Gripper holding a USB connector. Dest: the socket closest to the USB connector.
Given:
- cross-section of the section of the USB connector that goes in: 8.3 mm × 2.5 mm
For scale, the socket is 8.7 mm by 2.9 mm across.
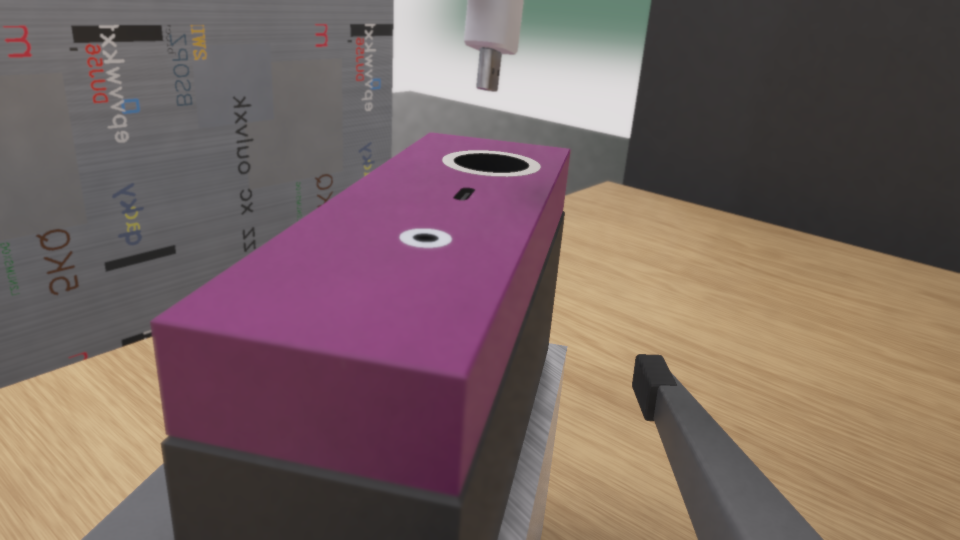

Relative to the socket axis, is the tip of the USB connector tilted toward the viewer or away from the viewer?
Toward
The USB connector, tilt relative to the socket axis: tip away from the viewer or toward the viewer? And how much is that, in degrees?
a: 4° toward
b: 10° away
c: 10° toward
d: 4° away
c
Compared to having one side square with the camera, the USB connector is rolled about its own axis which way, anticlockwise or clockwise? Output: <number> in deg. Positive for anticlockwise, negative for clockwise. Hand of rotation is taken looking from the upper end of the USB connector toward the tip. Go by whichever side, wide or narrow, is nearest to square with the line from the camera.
-15
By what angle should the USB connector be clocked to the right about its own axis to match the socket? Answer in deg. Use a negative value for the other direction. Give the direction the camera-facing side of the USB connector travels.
4
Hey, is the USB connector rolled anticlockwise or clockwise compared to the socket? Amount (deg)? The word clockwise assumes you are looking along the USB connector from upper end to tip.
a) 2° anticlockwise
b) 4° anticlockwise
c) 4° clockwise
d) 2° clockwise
c
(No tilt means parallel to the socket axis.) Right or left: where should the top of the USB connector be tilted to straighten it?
left
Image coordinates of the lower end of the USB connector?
[487, 90]
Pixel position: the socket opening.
[464, 193]
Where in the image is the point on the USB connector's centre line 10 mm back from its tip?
[493, 32]
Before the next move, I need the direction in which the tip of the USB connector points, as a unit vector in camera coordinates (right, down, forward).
[-0.11, 0.97, 0.22]
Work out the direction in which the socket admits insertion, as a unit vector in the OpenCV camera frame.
[-0.07, 0.92, 0.39]
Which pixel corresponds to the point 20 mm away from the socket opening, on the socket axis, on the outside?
[470, 86]
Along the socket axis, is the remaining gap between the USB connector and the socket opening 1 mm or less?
No
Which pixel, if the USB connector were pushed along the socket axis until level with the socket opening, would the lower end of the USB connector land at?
[479, 195]
